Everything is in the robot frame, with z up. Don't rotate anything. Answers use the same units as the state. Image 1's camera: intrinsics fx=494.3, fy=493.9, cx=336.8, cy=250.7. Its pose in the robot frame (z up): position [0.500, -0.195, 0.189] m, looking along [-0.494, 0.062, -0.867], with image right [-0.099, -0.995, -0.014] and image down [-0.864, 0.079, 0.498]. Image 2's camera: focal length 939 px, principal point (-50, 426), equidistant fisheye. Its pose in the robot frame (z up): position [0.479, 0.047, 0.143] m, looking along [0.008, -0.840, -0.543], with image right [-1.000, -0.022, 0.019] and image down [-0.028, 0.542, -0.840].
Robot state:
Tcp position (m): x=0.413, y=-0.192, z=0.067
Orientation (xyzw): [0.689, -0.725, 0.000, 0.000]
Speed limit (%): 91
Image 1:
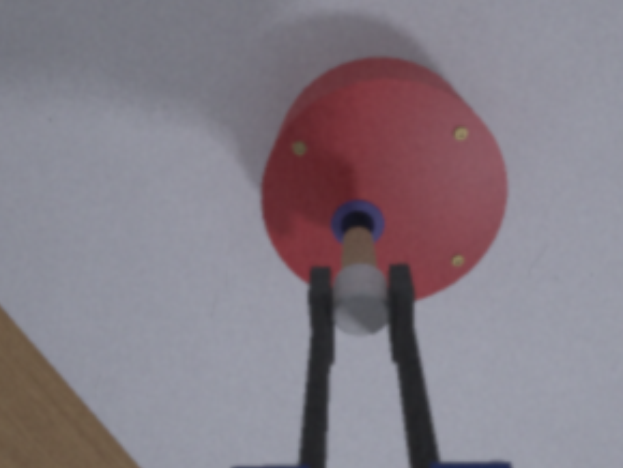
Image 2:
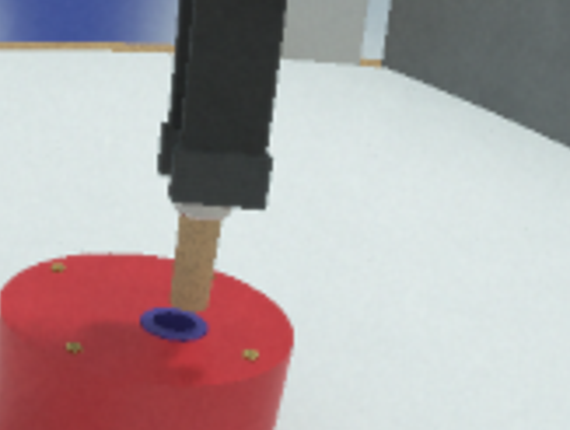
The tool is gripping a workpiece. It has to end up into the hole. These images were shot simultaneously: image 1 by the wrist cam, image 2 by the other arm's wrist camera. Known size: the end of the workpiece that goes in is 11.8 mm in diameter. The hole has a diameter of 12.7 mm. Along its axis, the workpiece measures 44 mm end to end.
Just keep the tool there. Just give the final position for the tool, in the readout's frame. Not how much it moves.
x=0.413, y=-0.192, z=0.067
